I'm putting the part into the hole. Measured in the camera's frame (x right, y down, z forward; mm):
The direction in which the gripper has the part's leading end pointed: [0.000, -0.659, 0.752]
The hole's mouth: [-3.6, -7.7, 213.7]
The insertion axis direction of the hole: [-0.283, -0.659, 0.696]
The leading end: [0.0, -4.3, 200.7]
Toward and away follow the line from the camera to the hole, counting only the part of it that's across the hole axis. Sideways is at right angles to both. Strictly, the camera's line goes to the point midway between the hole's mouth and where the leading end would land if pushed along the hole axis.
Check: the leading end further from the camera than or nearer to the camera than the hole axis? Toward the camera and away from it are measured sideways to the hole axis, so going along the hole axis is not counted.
nearer

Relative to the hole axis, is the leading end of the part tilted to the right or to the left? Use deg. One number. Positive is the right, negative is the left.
15.0

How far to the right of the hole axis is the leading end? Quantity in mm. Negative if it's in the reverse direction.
1.9

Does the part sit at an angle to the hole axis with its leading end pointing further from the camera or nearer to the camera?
further
